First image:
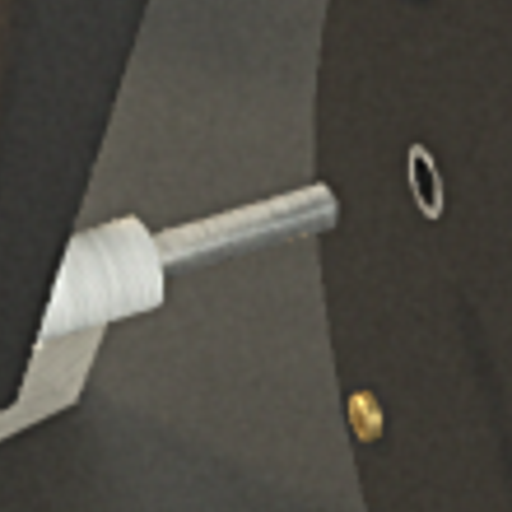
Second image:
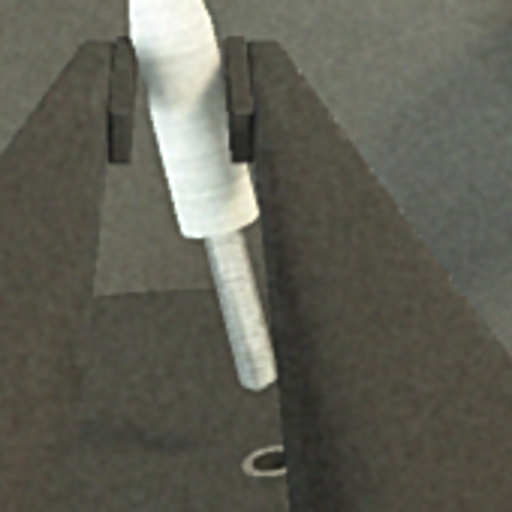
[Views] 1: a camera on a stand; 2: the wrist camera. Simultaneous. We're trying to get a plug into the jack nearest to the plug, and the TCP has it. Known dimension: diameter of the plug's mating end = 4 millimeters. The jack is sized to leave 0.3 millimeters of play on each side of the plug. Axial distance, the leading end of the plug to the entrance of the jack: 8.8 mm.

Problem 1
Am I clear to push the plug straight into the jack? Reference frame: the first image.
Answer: Not yet. Tilt the plug's rear end 2° up in the image, pivoting on its tip. Then guide it straight in.
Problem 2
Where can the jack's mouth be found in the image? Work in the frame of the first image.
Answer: (425,181)
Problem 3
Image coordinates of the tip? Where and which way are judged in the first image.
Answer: (331,204)
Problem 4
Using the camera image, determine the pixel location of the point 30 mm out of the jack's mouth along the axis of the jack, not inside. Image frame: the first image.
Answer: (105,265)
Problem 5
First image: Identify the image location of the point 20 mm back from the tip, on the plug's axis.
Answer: (122,268)
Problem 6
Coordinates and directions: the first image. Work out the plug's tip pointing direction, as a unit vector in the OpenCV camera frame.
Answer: [0.92, -0.25, 0.31]
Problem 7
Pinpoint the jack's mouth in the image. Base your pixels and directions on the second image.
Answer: (273,461)
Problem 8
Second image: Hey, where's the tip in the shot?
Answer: (260,383)
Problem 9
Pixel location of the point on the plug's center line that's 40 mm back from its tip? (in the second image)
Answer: (167,14)
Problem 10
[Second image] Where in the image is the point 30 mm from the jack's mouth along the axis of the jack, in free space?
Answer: (220,190)
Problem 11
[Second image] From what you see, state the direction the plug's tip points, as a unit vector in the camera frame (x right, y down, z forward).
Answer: [0.24, 0.95, 0.20]
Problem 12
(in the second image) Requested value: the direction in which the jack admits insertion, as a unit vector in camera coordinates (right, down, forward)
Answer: [0.19, 0.96, 0.21]
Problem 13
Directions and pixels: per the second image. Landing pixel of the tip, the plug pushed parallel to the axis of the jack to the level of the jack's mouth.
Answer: (275,460)
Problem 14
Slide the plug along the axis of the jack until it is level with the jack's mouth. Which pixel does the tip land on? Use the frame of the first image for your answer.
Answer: (424,180)
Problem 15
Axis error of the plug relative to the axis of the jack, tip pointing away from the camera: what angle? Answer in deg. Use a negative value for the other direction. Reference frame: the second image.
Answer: 0
